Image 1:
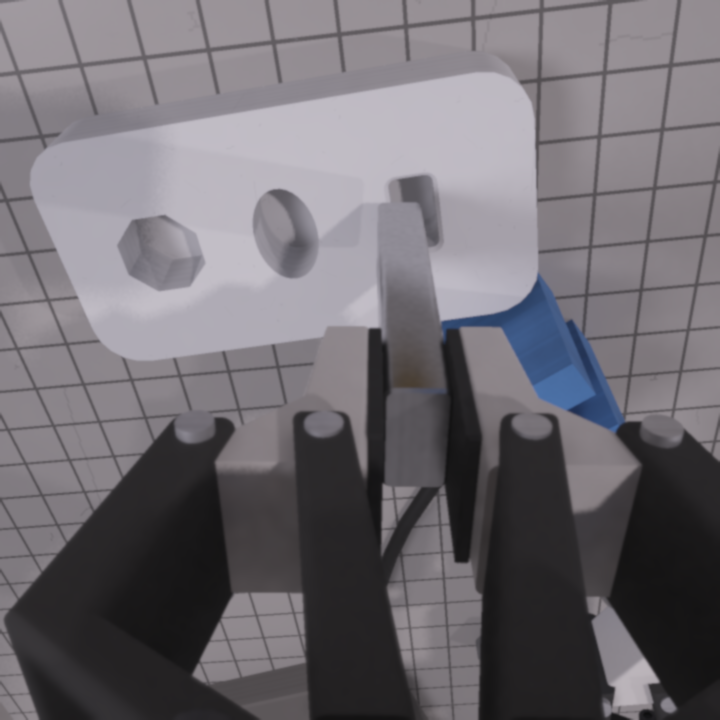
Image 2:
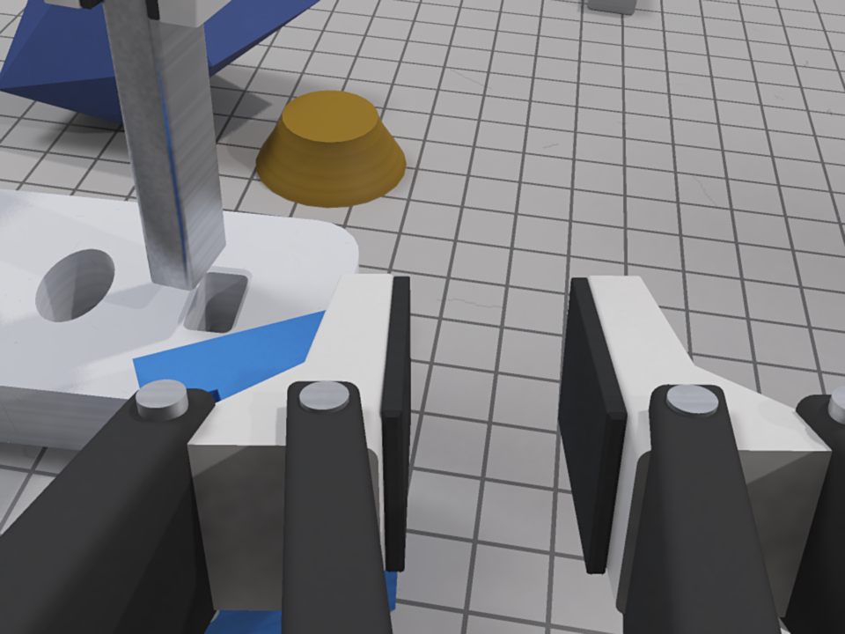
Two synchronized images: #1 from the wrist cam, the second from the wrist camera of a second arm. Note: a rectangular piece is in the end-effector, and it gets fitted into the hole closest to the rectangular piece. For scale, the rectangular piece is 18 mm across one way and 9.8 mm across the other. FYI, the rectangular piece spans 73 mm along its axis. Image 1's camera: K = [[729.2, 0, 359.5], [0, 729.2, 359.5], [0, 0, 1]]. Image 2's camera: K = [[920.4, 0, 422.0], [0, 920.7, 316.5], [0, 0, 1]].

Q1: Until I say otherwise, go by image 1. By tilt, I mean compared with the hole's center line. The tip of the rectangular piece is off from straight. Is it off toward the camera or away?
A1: away
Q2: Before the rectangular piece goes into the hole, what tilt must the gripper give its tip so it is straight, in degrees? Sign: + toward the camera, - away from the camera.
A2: +3°
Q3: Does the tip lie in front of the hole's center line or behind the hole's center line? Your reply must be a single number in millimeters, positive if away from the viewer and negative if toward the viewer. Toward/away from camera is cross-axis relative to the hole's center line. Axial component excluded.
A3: 1
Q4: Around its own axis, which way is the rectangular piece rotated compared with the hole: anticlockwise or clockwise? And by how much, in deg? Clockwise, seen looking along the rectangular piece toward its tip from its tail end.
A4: Clockwise, 9 degrees
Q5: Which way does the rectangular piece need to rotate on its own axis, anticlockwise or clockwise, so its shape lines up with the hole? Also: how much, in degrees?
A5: Anticlockwise, 9 degrees
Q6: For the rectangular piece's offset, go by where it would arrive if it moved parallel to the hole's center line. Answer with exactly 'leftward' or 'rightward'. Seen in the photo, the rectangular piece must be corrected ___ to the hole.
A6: rightward
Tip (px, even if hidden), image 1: (398, 239)
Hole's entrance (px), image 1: (414, 215)
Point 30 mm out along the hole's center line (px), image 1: (423, 277)
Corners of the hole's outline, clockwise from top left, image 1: (387, 182), (432, 175), (440, 247), (397, 254)
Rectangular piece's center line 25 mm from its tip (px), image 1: (402, 288)
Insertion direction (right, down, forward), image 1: [0.00, -0.58, 0.81]
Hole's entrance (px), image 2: (216, 298)
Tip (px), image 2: (190, 263)
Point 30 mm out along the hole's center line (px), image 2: (199, 187)
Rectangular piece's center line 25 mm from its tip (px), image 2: (175, 161)
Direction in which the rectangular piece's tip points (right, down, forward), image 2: [-0.06, 0.76, 0.65]
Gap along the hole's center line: 10 mm
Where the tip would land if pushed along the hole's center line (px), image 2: (195, 297)
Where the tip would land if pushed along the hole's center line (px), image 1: (396, 220)
